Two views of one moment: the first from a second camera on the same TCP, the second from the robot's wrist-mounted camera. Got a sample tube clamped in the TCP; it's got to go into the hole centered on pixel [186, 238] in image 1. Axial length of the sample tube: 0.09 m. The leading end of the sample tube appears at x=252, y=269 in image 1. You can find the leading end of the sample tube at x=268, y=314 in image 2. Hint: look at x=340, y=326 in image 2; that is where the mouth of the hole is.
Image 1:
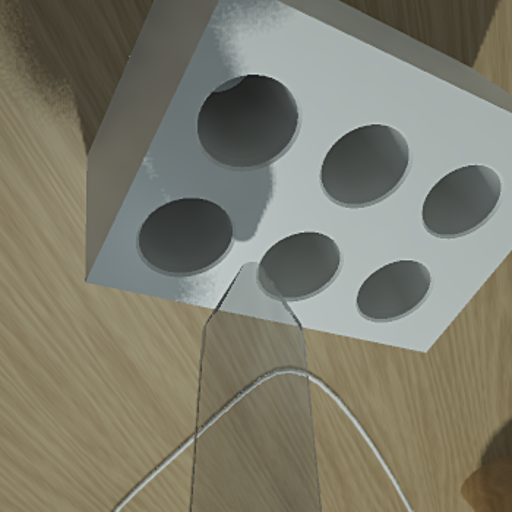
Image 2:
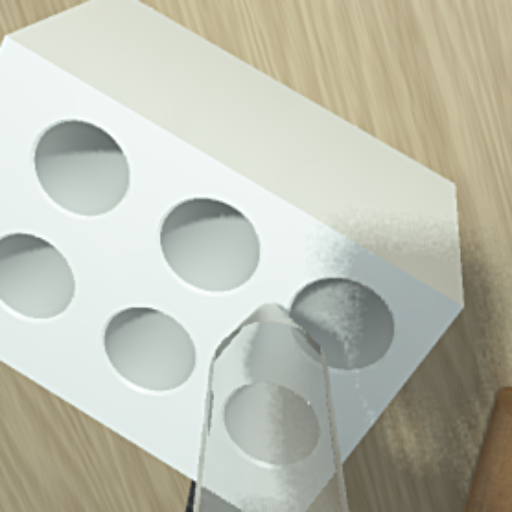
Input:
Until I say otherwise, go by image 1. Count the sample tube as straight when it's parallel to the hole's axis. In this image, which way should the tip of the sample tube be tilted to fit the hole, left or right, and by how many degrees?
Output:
Left, 13 degrees
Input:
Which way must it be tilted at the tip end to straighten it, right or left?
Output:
left
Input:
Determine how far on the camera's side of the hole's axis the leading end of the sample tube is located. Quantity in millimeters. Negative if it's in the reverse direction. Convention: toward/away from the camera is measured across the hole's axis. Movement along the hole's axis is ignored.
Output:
-8
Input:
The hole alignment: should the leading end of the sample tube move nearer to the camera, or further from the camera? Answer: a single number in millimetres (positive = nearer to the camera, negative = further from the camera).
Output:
8
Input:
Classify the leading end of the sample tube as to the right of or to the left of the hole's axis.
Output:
right
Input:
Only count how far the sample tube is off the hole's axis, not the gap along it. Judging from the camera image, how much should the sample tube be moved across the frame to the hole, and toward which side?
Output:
12 mm toward the left
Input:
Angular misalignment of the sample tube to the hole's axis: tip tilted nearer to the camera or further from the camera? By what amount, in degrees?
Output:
nearer, 1 degree
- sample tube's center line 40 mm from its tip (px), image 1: x=254, y=439
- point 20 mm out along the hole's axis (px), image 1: x=200, y=301
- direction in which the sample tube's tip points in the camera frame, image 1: [-0.01, -0.57, 0.82]
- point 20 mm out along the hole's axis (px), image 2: x=327, y=394
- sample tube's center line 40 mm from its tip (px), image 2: x=270, y=470
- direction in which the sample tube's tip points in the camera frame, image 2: [0.00, -0.22, 0.97]
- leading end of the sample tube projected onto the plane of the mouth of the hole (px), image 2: x=275, y=293
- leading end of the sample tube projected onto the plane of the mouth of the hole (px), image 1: x=245, y=249
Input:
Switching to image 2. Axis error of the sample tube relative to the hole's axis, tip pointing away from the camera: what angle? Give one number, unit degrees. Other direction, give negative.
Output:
6
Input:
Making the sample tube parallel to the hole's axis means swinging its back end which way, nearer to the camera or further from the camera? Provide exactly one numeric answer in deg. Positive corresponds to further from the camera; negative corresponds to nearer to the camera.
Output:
6
